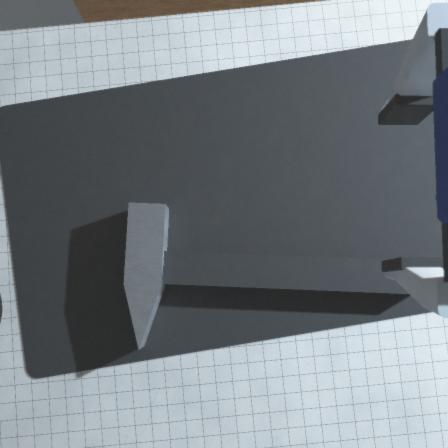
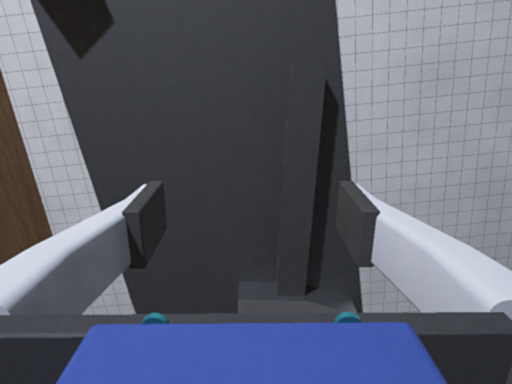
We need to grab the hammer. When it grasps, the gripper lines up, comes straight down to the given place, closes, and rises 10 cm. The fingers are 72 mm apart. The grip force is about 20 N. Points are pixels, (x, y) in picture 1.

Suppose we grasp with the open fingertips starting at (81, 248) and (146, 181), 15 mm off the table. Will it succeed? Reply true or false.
false
